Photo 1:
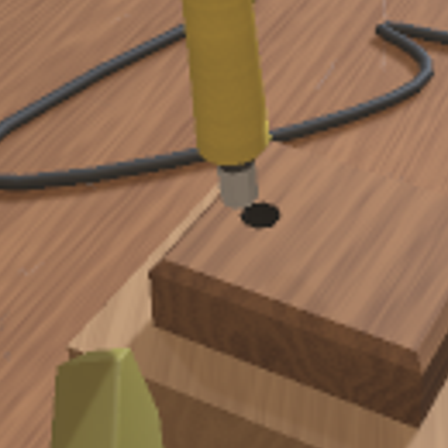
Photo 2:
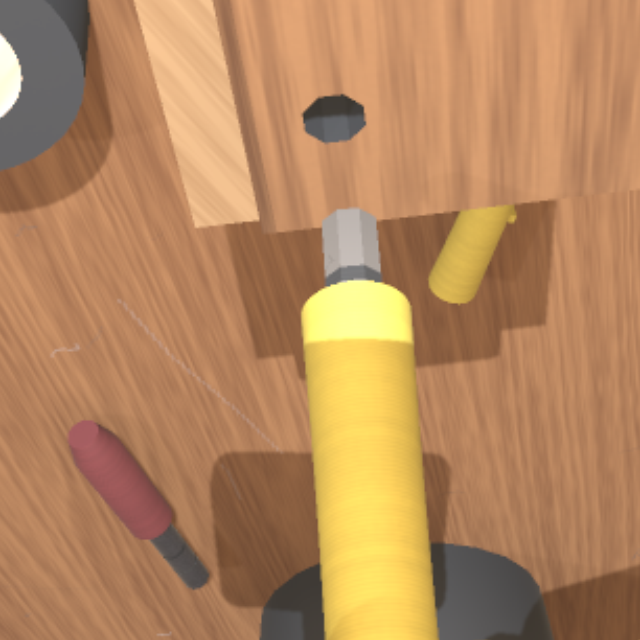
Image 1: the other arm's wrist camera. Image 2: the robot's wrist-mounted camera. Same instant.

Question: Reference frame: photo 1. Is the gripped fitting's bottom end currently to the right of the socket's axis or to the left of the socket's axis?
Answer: left
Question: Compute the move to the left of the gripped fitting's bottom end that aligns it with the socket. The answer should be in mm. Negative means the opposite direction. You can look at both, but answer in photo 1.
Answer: -3
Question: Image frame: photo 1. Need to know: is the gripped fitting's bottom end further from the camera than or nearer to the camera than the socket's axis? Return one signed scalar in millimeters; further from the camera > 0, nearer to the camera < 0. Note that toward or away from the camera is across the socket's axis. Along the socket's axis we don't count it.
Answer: -5
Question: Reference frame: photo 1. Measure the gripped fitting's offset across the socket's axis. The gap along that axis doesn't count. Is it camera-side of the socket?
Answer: Yes.
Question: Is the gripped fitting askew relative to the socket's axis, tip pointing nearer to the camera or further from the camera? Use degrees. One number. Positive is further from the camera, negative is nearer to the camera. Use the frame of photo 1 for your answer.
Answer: 3.4
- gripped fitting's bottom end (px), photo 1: x=239, y=196
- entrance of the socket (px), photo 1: x=260, y=215
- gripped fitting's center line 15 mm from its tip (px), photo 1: x=229, y=107
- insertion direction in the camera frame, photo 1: [-0.03, 0.86, 0.51]
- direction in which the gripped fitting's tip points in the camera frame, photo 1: [0.02, 0.82, 0.57]
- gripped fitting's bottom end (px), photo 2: x=349, y=225
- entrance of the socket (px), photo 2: x=334, y=119
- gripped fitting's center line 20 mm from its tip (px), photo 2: x=364, y=421
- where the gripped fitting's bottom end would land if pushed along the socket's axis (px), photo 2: x=343, y=165
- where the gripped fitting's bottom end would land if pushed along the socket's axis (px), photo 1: x=241, y=240
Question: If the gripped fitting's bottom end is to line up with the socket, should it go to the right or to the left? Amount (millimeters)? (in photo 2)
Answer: 0 mm
